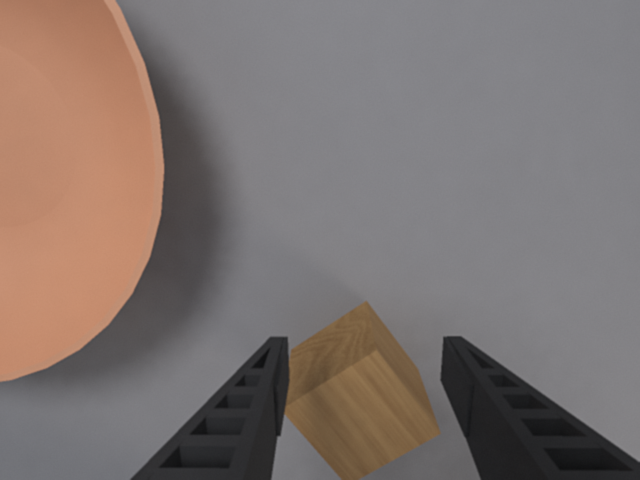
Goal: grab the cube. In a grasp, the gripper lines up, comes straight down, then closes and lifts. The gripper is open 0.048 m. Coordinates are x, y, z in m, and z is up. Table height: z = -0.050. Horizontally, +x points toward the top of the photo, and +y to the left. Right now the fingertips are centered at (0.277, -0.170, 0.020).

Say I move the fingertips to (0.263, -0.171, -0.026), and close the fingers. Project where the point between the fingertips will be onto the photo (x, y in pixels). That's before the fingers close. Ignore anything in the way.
(358, 330)

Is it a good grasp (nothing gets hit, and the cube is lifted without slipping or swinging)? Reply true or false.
false

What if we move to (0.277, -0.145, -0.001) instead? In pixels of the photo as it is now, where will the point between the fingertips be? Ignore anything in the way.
(290, 326)

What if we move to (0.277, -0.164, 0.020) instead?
(344, 358)

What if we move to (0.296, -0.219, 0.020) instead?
(529, 304)

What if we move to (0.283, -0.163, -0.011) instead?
(340, 299)

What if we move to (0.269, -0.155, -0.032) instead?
(321, 309)

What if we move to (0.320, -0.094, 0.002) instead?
(135, 211)

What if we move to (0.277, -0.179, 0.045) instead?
(408, 411)
